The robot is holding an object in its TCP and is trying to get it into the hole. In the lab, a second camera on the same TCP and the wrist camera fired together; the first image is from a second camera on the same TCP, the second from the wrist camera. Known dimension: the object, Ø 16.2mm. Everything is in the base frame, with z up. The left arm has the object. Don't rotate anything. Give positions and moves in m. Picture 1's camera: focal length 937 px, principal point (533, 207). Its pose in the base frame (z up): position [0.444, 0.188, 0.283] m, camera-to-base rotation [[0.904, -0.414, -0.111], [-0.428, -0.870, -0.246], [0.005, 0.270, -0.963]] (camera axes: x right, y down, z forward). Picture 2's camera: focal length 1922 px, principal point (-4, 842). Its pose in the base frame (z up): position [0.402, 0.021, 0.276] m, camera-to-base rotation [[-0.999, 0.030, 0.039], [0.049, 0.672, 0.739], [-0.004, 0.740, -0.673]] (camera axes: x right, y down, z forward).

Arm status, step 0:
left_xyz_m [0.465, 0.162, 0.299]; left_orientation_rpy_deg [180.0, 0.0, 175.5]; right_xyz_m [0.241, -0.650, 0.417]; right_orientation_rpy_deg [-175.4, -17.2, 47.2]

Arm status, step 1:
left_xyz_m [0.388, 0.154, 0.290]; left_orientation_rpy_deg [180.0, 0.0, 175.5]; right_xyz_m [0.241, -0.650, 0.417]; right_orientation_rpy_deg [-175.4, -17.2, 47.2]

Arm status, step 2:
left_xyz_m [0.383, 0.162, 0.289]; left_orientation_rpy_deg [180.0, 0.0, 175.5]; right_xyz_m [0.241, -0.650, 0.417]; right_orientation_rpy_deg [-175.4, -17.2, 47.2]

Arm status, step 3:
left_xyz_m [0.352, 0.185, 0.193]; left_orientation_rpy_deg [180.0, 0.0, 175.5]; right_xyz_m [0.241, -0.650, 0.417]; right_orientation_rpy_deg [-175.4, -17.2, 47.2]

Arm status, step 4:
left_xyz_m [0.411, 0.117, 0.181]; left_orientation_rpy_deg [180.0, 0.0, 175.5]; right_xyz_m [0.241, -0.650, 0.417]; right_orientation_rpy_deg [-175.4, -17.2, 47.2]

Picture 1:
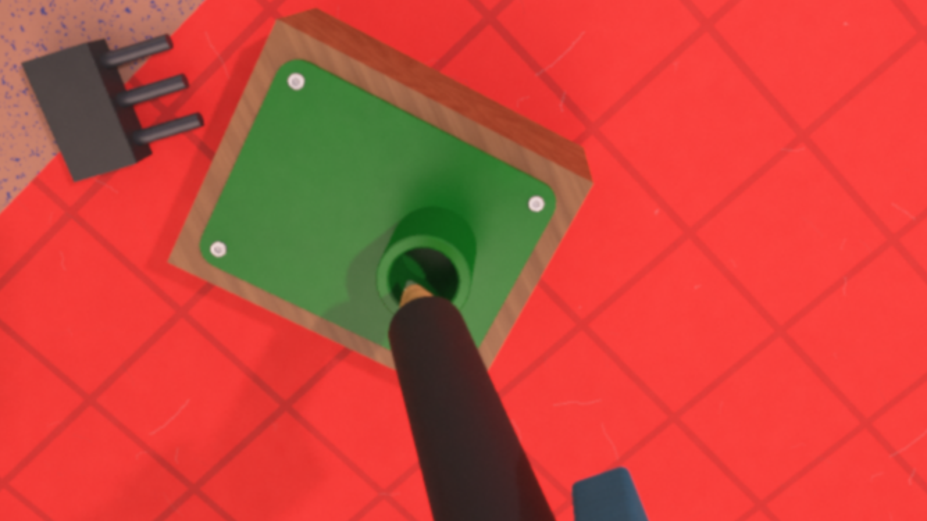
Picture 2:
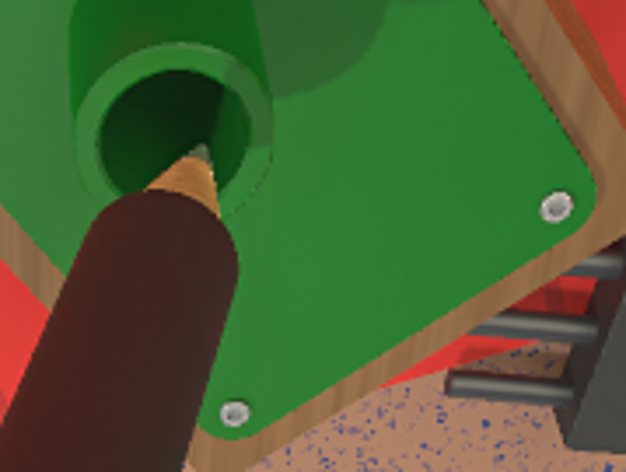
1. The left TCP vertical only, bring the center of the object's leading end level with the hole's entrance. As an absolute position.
[0.411, 0.117, 0.181]
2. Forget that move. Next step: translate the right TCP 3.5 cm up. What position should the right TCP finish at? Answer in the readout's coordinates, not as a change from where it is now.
[0.241, -0.650, 0.452]
